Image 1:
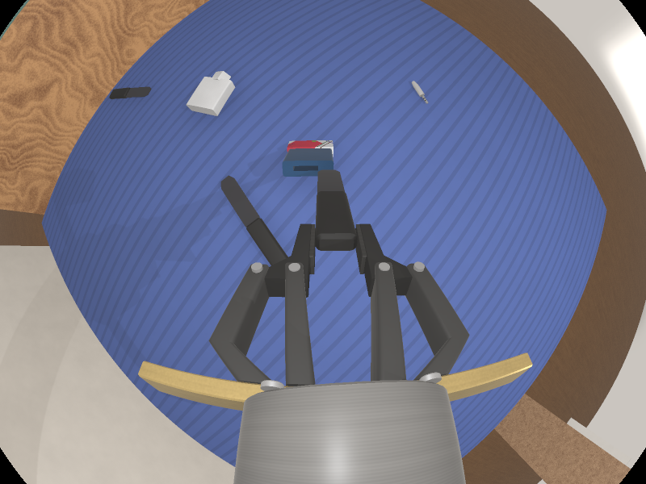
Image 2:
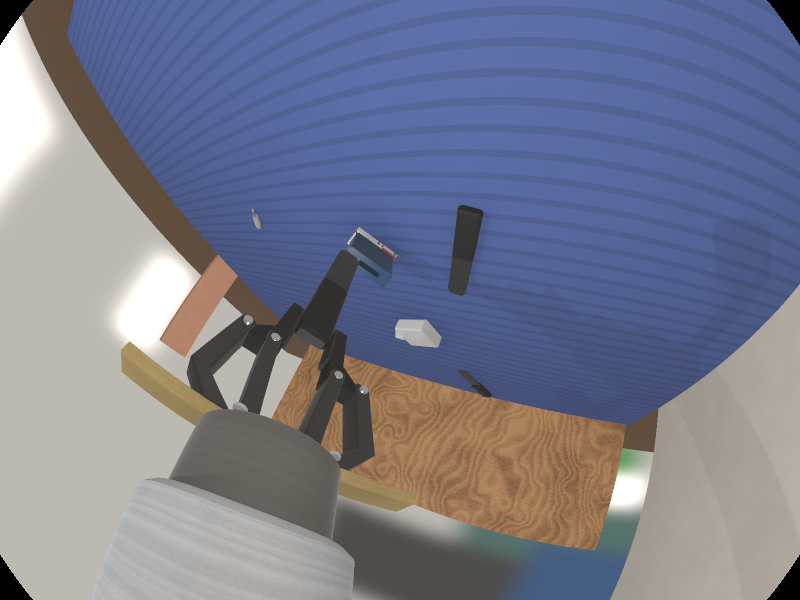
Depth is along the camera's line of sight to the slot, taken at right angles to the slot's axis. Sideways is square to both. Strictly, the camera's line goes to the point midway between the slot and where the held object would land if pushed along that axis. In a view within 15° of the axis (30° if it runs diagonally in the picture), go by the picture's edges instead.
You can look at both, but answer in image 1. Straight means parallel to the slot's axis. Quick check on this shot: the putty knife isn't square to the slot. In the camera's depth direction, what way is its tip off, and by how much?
Away from the camera, 2.8°
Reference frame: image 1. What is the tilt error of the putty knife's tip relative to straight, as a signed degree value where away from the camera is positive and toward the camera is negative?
+2.8°
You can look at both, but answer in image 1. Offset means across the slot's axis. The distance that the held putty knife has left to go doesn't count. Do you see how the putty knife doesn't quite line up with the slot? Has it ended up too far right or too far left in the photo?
It's ended up too far right.
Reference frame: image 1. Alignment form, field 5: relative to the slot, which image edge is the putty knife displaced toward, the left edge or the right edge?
Right edge
